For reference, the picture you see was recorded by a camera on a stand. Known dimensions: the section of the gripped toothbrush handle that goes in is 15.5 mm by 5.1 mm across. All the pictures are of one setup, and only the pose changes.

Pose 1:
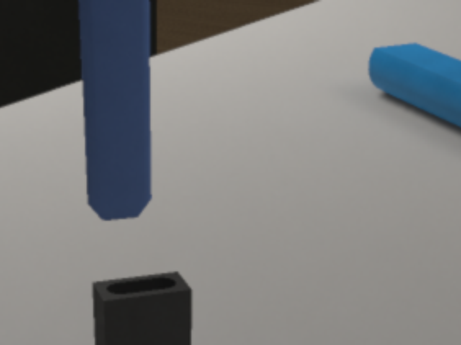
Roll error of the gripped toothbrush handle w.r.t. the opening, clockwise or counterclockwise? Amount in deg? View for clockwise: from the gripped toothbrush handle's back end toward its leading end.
clockwise, 2°
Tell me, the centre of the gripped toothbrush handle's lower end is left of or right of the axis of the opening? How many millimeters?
left, 4.9 mm
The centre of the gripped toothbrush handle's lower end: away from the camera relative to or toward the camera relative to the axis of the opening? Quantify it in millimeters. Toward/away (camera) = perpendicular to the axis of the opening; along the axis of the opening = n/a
toward, 3.8 mm
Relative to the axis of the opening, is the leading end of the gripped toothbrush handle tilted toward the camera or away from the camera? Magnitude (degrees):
0°
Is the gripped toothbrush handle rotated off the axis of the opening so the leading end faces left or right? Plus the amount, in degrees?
0°

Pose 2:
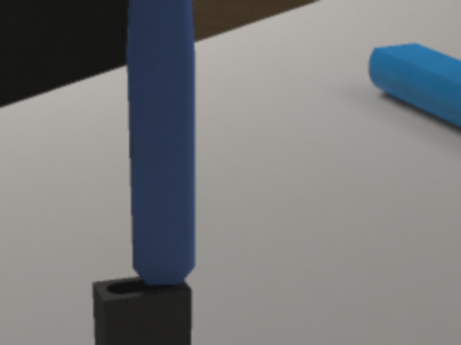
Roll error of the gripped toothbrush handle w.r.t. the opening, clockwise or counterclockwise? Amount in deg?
clockwise, 14°
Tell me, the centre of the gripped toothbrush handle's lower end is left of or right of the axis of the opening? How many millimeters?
right, 5.6 mm
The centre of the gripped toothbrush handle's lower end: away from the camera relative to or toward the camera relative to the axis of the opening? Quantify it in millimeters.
away, 0.5 mm
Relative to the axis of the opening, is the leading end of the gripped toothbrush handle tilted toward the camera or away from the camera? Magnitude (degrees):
toward, 1°
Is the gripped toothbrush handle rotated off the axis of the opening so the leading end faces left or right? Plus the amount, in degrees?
0°

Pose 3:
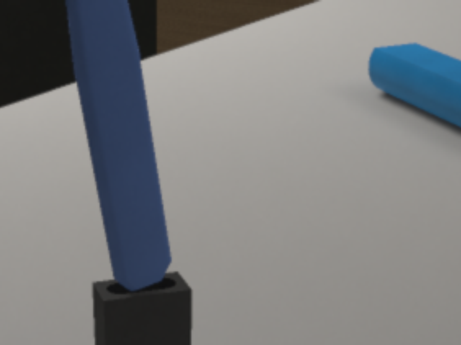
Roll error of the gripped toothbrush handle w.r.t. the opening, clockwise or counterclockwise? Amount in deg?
counterclockwise, 10°
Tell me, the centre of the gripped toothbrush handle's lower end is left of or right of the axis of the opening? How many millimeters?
right, 0.9 mm
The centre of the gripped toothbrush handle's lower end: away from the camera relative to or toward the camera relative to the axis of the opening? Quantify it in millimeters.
toward, 3.3 mm
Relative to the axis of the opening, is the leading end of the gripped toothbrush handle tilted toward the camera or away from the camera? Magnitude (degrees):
away, 5°
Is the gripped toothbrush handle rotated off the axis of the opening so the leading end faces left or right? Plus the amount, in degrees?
right, 8°

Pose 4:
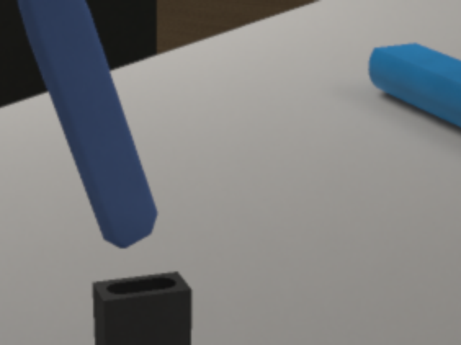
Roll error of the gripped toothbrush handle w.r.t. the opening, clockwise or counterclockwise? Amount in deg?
counterclockwise, 13°
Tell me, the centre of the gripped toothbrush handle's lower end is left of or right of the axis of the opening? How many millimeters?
left, 1.2 mm
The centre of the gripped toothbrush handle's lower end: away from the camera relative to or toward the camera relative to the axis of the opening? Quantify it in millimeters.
away, 5.6 mm
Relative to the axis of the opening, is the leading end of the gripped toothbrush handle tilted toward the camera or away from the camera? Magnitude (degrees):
away, 5°
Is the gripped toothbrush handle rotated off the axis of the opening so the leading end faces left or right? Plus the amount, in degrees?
right, 17°

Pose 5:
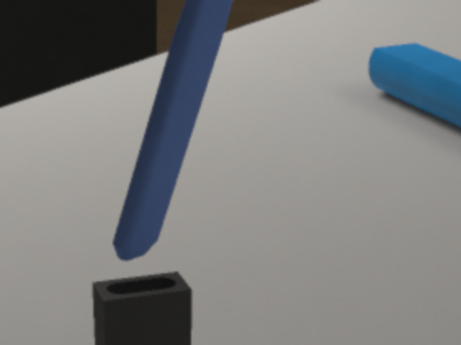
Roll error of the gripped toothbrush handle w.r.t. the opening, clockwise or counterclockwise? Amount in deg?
counterclockwise, 37°
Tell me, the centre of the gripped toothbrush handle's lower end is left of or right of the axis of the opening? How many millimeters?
left, 2.4 mm
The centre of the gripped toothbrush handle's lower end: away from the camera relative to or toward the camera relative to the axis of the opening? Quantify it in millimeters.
toward, 0.2 mm
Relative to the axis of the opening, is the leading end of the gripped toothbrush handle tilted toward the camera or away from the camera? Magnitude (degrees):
away, 6°
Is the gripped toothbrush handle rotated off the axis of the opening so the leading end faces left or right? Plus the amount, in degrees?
left, 17°

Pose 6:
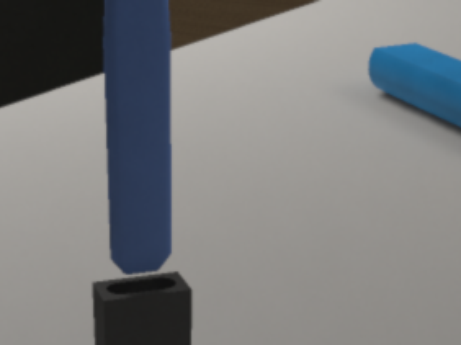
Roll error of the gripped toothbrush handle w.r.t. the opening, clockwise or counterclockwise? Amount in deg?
0°
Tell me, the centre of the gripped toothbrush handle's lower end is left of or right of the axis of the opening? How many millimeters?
0.0 mm
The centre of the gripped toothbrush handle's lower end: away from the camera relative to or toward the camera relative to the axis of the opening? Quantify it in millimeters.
0.0 mm
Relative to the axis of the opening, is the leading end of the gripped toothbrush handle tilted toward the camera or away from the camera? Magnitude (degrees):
0°
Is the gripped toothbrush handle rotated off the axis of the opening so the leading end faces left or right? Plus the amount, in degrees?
0°

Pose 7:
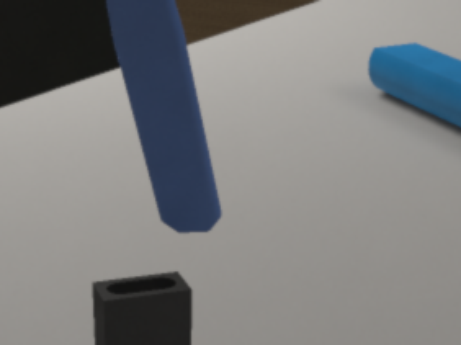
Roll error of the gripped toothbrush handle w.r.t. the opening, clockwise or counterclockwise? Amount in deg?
clockwise, 30°
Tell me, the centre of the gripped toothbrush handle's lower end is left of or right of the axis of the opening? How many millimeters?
right, 13.1 mm
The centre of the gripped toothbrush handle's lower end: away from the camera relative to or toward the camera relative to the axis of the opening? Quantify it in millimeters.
away, 5.7 mm
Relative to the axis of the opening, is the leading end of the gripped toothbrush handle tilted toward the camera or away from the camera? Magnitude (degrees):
away, 21°
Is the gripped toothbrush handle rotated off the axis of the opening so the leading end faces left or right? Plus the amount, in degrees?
right, 11°
